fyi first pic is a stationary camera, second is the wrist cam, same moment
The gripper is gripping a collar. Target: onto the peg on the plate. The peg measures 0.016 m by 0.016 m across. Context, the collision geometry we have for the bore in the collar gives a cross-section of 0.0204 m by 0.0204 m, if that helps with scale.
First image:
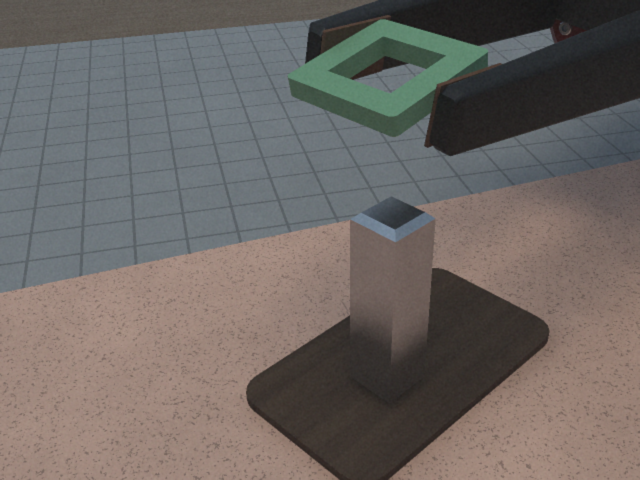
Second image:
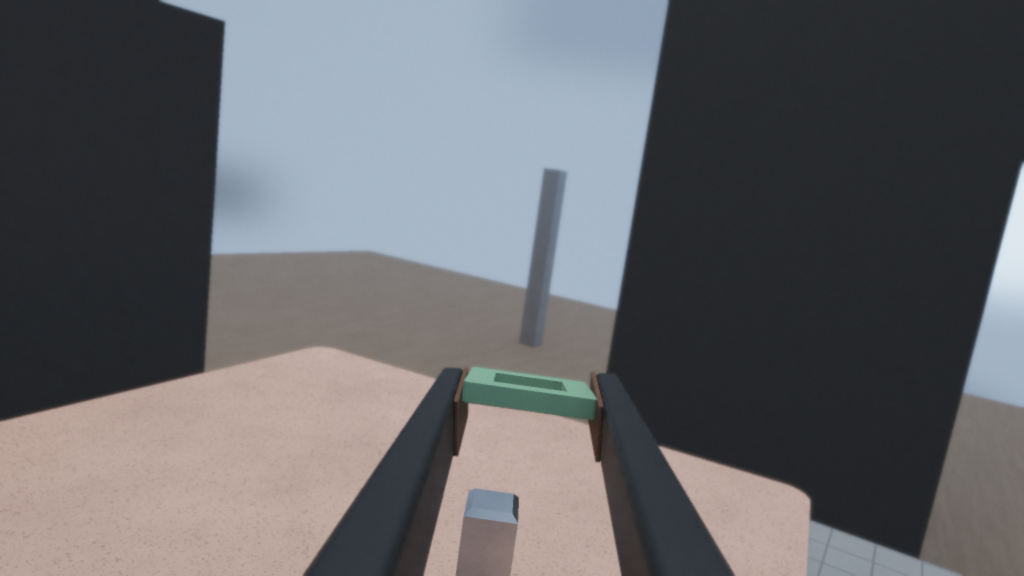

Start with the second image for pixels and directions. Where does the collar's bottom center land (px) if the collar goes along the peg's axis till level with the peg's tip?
(511, 508)
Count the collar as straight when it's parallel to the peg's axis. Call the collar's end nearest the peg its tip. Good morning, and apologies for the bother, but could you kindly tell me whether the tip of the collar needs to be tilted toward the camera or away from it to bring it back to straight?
Away
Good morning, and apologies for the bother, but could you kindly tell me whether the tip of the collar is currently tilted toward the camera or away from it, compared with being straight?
Toward
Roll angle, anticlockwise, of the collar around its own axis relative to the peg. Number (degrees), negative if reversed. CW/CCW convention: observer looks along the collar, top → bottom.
0
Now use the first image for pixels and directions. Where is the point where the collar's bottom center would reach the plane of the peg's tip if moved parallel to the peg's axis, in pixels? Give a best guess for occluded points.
(385, 200)
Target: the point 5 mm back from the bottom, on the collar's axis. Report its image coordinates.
(386, 65)
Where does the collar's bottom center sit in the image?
(388, 83)
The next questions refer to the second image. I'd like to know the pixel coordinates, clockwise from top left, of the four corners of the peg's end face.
(475, 488), (513, 493), (512, 513), (471, 507)
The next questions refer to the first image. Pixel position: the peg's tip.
(393, 212)
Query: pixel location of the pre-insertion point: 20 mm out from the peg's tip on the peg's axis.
(395, 143)
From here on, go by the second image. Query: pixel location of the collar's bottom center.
(527, 400)
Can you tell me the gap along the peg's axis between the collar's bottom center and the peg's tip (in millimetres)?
34 mm
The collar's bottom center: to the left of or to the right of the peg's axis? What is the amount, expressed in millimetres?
Right, 6 mm
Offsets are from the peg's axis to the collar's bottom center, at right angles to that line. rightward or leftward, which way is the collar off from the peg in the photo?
rightward
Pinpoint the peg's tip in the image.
(493, 500)
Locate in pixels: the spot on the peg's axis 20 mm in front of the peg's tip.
(502, 437)
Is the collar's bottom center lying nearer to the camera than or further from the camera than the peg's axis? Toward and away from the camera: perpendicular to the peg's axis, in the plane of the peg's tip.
Nearer
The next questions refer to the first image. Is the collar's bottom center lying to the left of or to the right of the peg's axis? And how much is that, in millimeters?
Left, 2 mm
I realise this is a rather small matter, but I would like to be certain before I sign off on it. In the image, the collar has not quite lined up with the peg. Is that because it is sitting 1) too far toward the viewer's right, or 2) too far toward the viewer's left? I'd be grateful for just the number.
2
